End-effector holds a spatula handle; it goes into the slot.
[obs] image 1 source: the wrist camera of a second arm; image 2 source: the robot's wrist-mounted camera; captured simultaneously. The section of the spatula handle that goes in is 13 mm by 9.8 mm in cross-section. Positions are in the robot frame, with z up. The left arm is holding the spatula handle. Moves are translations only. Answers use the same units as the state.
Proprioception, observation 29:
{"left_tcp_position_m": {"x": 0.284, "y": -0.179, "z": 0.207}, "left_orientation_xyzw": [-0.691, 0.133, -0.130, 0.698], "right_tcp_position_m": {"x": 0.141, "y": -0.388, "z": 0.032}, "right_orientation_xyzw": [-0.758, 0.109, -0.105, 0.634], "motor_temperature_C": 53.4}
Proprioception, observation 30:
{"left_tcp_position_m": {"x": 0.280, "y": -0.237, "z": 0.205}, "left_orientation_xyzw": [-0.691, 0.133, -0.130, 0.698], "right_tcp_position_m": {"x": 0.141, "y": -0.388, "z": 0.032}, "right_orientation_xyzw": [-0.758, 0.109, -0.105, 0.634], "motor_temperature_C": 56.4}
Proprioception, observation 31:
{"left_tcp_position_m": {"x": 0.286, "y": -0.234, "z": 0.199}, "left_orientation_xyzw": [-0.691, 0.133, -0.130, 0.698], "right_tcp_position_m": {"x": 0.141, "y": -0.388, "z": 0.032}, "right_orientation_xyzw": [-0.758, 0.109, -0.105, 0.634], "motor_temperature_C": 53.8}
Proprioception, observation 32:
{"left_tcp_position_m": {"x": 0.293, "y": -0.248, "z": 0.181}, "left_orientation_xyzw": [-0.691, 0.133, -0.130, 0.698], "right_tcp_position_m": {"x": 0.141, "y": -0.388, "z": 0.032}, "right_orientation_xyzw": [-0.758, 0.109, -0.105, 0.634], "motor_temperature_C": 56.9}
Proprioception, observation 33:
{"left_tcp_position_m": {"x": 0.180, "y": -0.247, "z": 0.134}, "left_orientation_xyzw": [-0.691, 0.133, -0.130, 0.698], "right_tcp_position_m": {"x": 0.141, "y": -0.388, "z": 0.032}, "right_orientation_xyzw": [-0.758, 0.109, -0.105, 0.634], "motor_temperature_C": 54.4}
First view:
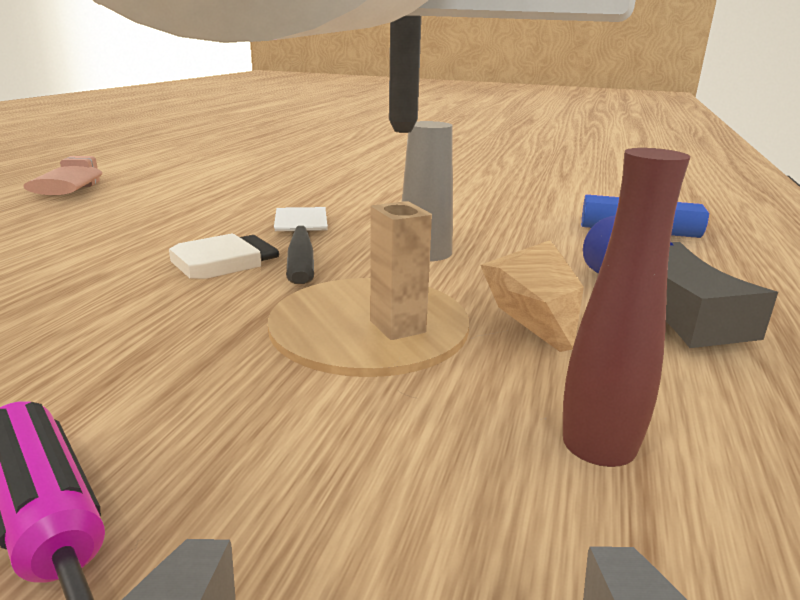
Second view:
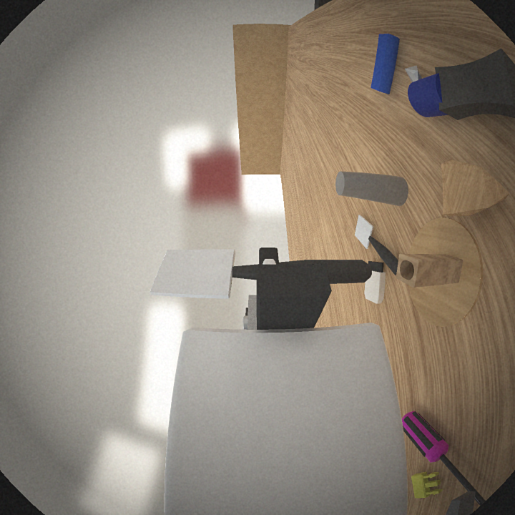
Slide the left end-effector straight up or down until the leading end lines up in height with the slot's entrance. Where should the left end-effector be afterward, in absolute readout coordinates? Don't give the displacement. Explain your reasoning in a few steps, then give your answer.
Now at {"x": 0.180, "y": -0.247, "z": 0.134}
Move by {"x": 0.000, "y": 0.000, "z": -0.028}
x: 0.180 + 0.000 = 0.180
y: -0.247 + 0.000 = -0.247
z: 0.134 - 0.028 = 0.106
=> {"x": 0.180, "y": -0.247, "z": 0.106}

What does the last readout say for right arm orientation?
[-0.758, 0.109, -0.105, 0.634]

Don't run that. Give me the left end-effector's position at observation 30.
{"x": 0.280, "y": -0.237, "z": 0.205}

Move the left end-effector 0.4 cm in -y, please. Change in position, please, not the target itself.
{"x": 0.000, "y": -0.004, "z": 0.000}
